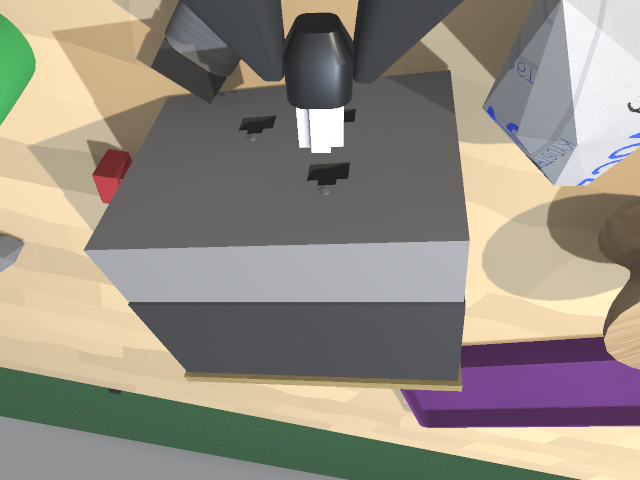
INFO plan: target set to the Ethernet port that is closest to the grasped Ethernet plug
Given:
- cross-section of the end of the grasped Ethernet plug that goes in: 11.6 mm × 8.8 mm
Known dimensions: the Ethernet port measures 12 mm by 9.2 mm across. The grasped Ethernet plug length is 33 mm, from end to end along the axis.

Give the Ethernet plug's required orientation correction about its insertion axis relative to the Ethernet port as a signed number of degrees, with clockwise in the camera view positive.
6°
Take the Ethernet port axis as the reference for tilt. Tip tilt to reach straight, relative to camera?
7° toward the camera.
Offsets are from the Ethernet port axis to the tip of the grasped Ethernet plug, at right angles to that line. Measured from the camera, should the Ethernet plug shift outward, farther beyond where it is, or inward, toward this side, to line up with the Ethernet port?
Outward
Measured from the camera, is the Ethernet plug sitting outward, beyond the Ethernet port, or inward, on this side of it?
Inward
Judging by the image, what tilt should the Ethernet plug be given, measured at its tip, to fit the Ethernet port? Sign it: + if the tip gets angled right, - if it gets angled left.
7°
